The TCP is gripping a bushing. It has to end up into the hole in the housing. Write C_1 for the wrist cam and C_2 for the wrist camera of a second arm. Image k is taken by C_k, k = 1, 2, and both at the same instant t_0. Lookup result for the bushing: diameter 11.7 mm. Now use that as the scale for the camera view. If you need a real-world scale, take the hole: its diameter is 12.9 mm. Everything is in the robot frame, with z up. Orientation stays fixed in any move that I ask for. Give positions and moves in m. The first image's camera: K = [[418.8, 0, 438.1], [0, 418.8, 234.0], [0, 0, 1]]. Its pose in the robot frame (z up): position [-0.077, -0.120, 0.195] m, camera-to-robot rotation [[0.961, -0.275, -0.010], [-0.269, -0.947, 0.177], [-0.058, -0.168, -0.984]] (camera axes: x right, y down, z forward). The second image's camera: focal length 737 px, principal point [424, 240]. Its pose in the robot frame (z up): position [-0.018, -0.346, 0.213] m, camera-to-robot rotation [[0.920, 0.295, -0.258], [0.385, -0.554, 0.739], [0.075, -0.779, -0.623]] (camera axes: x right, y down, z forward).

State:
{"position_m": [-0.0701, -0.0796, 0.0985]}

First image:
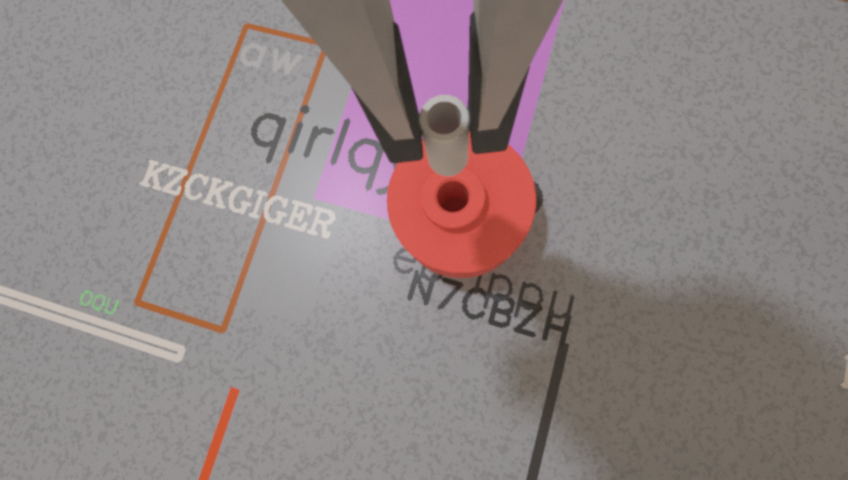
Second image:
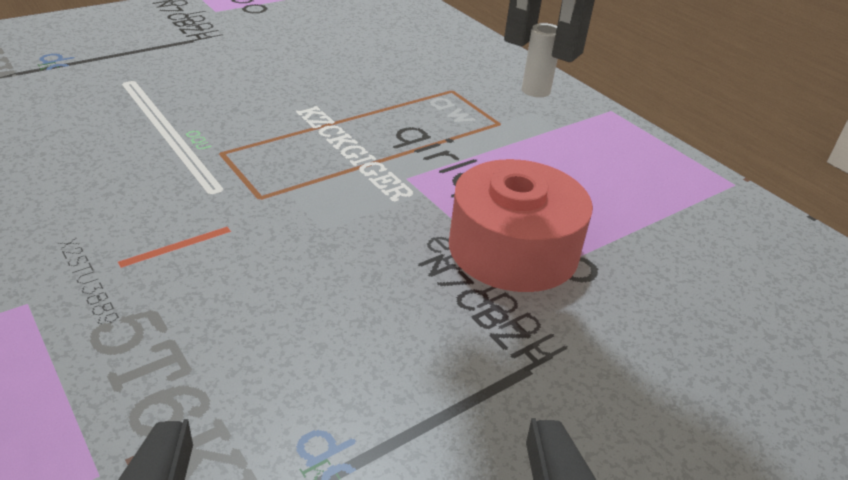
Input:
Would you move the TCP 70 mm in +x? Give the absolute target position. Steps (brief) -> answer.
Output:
Now at [-0.0701, -0.0796, 0.0985]
Move by [0.0700, 0.0000, 0.0000]
x: -0.0701 + 0.0700 = -0.0001
y: -0.0796 + 0.0000 = -0.0796
z: 0.0985 + 0.0000 = 0.0985
Final answer: [-0.0001, -0.0796, 0.0985]
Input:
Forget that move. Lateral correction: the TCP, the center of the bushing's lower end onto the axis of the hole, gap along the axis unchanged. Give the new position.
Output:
[-0.0698, -0.0795, 0.0985]
